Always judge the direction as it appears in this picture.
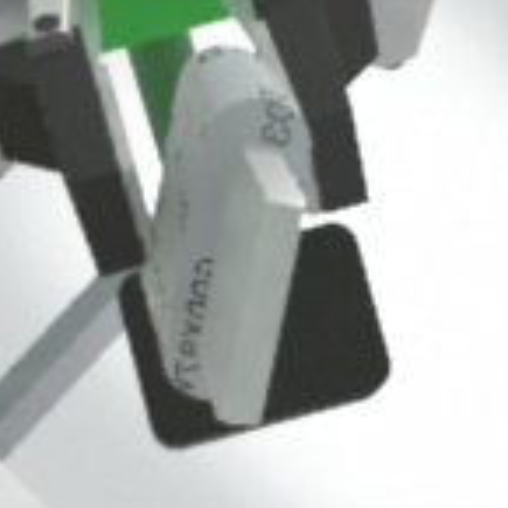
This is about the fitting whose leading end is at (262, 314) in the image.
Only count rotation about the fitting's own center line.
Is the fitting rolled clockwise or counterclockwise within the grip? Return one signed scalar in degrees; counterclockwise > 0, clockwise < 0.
-25
